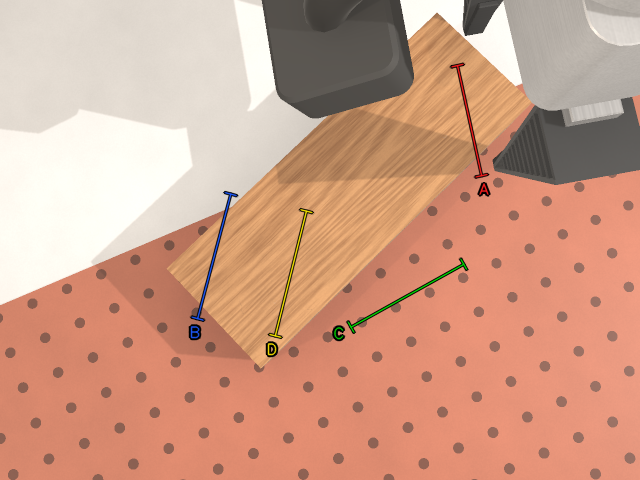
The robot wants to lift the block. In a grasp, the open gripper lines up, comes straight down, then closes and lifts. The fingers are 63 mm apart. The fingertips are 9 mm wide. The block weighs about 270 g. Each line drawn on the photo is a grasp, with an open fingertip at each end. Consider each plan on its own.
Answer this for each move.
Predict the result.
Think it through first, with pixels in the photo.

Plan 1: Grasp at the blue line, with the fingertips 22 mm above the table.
Open fingertips: (197, 318) and (230, 194)
Way in: clear.
The fingers overlap it by 19 mm from their tips.
They meet a corner or a slope.
That's too steep for friction to hold.
Answer: It slips out as the fingers close.

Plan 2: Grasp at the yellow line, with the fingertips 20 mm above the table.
Open fingertips: (275, 335) and (306, 211)
Way in: a finger hits the block at (262, 336).
Answer: A finger hits the block on the way in.
